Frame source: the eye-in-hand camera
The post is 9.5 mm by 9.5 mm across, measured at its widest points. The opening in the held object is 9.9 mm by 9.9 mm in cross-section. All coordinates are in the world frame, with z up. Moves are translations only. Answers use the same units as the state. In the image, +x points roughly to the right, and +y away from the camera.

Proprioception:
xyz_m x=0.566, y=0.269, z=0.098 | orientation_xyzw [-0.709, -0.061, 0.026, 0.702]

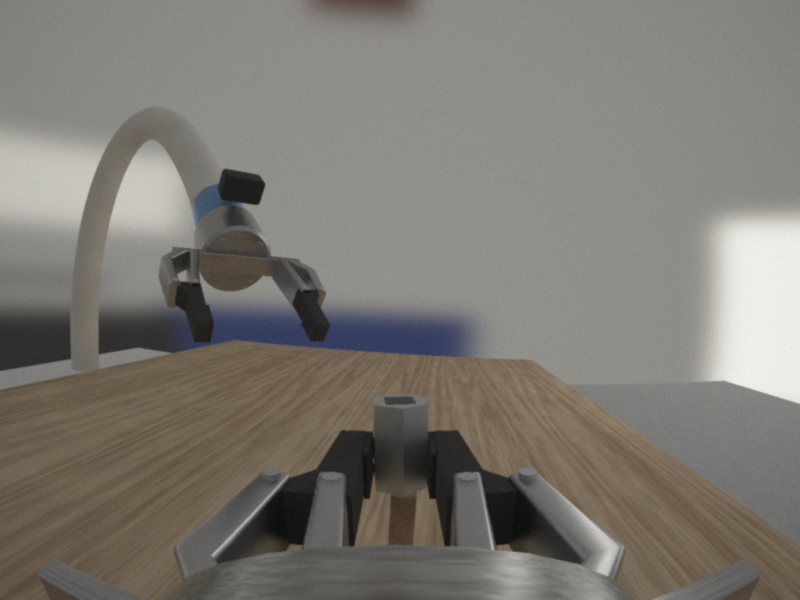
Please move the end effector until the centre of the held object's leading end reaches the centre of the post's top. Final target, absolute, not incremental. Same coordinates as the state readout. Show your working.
Now at x=0.566, y=0.269, z=0.098
Move by x=0.001, y=0.008, z=-0.008
x: 0.566 + 0.001 = 0.567
y: 0.269 + 0.008 = 0.277
z: 0.098 - 0.008 = 0.090
Answer: x=0.567, y=0.277, z=0.090
